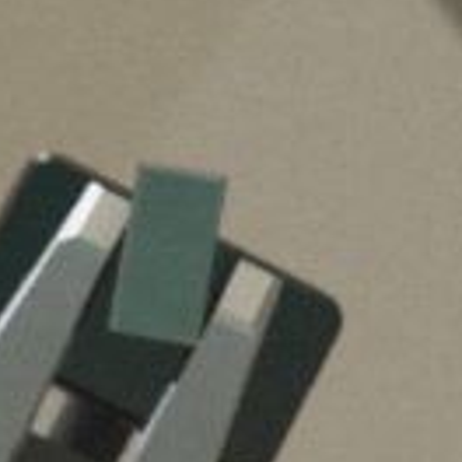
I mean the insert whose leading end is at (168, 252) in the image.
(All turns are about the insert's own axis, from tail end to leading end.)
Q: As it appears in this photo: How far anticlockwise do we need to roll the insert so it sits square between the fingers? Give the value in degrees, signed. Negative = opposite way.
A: -17
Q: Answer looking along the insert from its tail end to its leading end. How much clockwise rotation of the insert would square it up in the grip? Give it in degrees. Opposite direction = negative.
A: -17
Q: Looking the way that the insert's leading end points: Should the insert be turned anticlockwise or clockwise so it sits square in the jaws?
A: anticlockwise
